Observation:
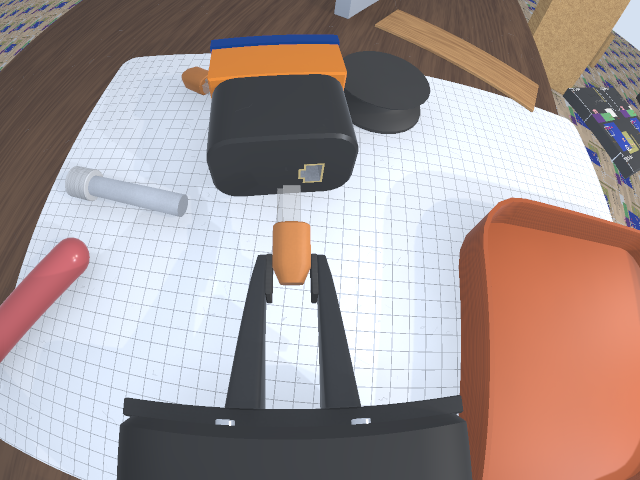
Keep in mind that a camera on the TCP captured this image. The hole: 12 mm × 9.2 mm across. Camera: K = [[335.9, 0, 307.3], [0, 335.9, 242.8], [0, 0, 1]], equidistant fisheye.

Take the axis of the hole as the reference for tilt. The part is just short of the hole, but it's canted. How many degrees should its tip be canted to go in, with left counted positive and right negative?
+6°
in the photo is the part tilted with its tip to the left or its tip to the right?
right
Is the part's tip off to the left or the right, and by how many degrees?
The right, 6°
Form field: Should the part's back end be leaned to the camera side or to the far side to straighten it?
The back end should be leaned 10° to the camera side.
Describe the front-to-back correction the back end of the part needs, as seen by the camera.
Leaning toward the camera
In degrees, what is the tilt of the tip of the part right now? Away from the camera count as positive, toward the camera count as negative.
-10°
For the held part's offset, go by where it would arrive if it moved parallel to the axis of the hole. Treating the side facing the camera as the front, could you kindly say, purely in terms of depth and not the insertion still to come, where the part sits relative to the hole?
In front of it
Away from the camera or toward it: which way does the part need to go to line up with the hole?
away
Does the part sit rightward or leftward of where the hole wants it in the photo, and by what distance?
Leftward, 10 mm
